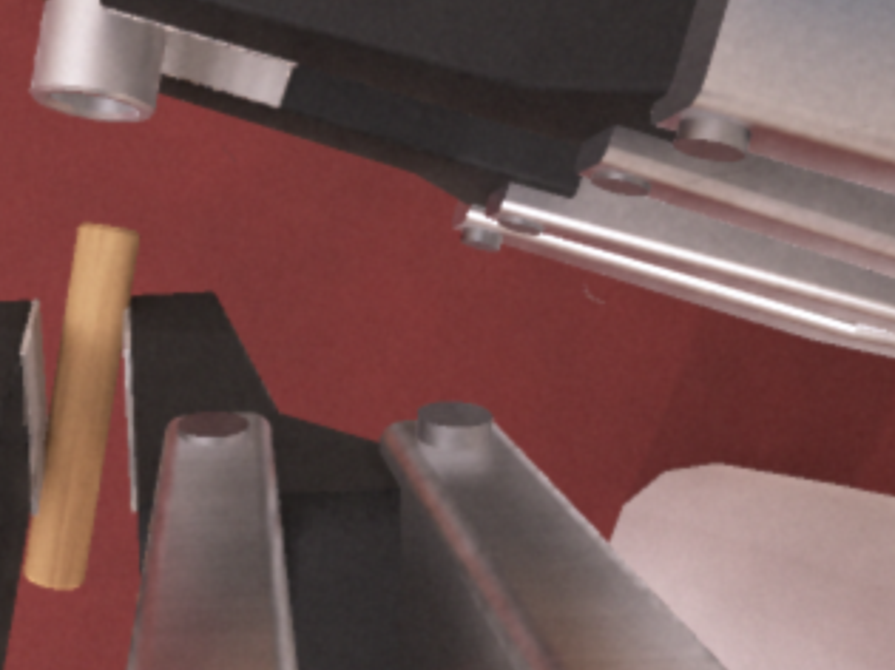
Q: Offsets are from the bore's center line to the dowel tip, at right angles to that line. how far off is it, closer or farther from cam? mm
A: farther, 4.5 mm
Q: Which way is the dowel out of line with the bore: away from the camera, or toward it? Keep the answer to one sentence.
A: It is out of line away from the camera.
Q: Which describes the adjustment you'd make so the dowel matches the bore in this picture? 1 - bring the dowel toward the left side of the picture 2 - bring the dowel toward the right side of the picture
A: 1
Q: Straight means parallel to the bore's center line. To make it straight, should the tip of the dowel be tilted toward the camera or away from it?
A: The tip should be tilted 6° away from the camera.
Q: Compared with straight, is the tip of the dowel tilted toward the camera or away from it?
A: The tip is tilted 6° toward the camera.
